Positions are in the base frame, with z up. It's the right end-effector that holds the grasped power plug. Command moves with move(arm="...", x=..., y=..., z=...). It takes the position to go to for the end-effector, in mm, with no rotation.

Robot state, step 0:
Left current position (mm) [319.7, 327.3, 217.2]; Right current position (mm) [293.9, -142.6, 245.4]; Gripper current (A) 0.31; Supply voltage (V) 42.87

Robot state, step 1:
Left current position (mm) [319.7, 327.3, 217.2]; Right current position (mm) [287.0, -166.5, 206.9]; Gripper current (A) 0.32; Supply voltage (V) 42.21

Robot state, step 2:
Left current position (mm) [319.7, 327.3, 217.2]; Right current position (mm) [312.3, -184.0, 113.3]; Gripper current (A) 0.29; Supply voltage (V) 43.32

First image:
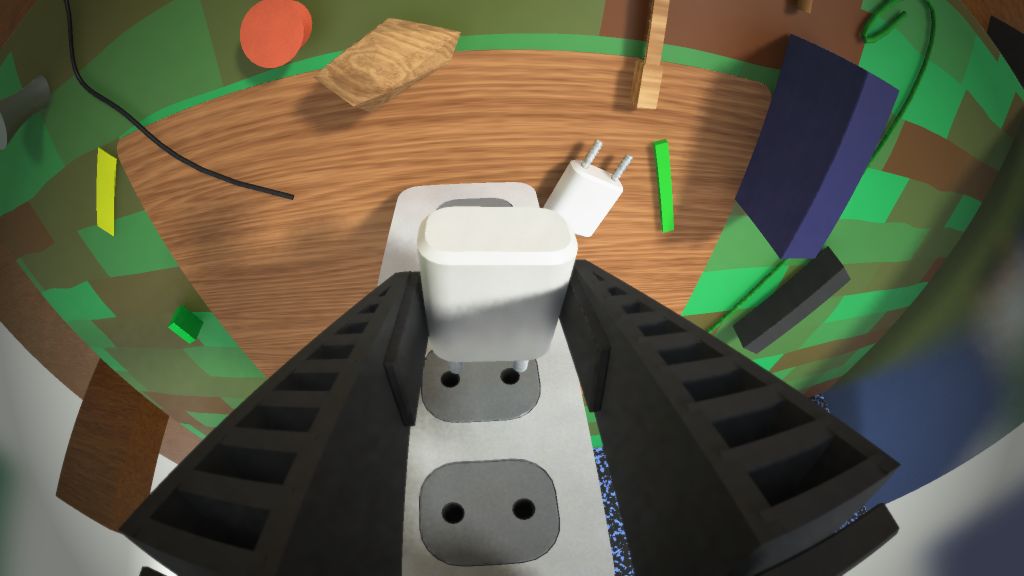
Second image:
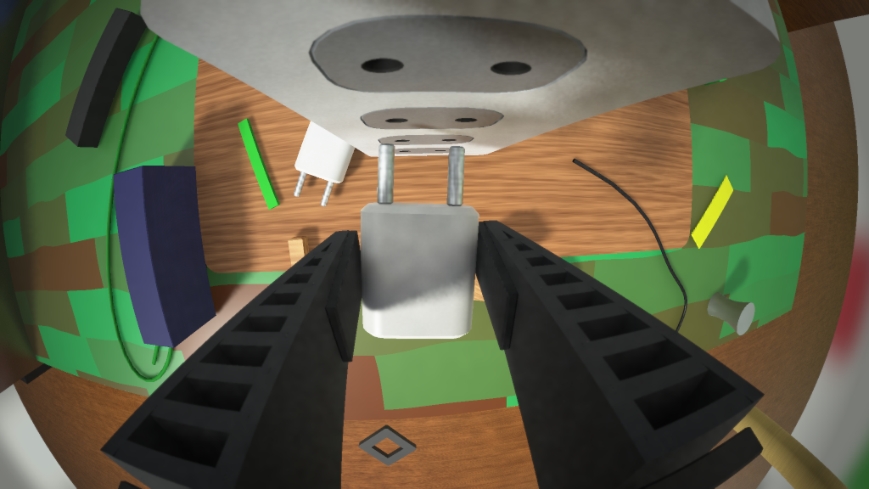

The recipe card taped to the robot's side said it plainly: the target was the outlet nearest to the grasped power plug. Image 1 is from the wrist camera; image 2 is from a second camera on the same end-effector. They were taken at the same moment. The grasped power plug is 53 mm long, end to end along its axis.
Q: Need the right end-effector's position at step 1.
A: [287.0, -166.5, 206.9]

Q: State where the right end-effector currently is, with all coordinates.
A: [312.3, -184.0, 113.3]

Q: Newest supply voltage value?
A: 43.32 V
